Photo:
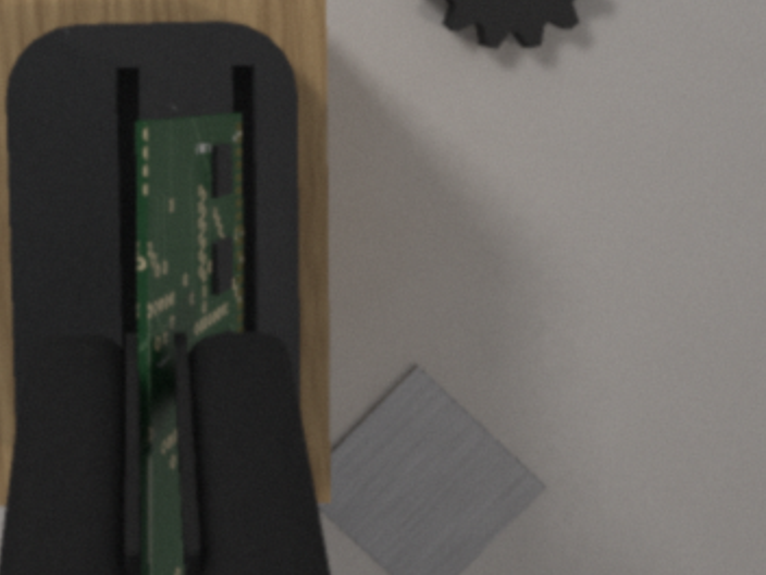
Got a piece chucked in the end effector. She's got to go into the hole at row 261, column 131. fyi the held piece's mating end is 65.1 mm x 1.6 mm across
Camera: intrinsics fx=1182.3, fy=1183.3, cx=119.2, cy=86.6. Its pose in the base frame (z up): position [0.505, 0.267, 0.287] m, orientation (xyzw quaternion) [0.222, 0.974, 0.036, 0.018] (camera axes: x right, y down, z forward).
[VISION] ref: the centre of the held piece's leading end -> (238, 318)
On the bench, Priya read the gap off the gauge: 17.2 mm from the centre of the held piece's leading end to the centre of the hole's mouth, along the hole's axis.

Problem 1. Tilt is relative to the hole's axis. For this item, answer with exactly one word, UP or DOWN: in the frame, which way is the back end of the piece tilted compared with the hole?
UP
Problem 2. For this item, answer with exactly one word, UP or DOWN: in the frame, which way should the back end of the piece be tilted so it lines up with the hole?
DOWN
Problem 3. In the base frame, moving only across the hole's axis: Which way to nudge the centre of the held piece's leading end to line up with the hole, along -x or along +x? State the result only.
+x
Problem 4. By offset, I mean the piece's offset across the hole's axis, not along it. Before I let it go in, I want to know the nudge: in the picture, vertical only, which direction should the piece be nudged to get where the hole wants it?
Up
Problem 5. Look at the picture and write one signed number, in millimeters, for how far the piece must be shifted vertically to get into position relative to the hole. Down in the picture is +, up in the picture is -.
-5.2 mm
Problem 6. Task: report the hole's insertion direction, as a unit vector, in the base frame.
[0.00, 0.00, -1.00]
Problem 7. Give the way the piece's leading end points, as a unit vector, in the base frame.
[-0.26, 0.21, -0.94]
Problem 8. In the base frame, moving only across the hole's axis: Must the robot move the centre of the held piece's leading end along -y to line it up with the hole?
Yes
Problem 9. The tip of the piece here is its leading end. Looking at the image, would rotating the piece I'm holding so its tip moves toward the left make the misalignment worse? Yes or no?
No
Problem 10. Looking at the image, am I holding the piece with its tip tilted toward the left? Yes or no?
No
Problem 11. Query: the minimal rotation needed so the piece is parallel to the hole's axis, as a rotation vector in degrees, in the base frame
[-12, -15, 0]
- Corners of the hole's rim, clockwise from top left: (115, 67), (138, 67), (146, 451), (124, 451)
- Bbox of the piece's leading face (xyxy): [232, 120, 244, 517]
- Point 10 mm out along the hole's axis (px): (130, 275)
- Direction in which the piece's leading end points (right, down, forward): [0.34, 0.00, 0.94]
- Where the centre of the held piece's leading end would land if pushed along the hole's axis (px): (230, 291)
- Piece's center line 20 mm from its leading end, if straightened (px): (249, 357)
